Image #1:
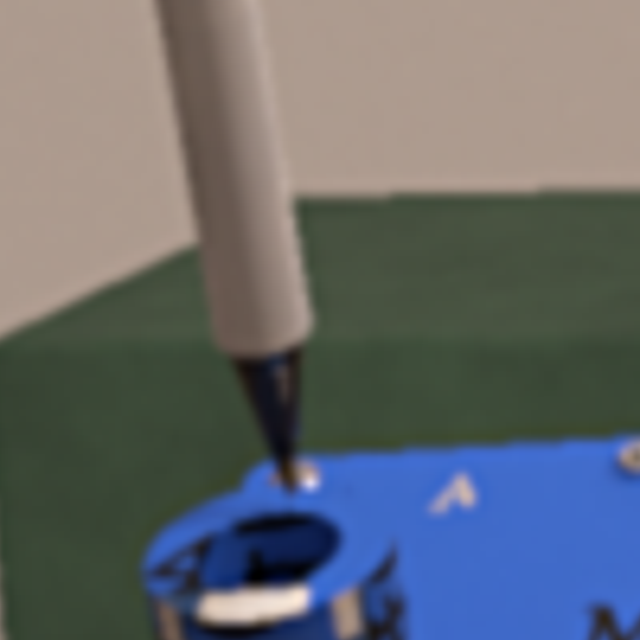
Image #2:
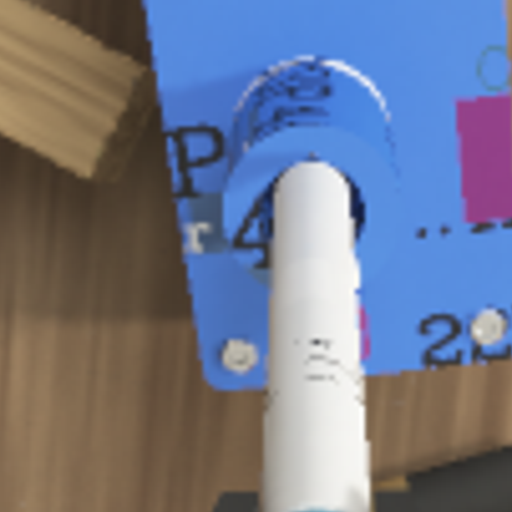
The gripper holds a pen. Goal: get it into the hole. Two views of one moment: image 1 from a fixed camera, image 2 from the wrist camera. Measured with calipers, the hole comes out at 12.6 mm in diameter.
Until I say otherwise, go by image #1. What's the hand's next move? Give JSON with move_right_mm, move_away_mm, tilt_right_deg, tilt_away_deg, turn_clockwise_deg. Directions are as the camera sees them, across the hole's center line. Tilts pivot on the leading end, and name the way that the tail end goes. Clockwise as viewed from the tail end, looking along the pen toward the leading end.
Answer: {"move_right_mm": -2.7, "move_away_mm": -6.8, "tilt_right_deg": 0, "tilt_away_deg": 0, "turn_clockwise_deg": 0}
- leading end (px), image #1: (291, 494)
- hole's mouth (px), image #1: (269, 550)
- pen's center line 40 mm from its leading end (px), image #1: (220, 85)
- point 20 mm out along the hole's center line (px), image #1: (233, 347)
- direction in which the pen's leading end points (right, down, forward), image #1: [0.10, 0.93, 0.36]
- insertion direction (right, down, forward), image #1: [0.10, 0.93, 0.36]
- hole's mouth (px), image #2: (312, 214)
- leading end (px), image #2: (311, 155)
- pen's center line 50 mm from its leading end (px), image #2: (313, 309)
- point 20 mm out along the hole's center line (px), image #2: (313, 271)
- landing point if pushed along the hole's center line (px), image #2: (311, 153)
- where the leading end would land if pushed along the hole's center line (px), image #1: (293, 503)
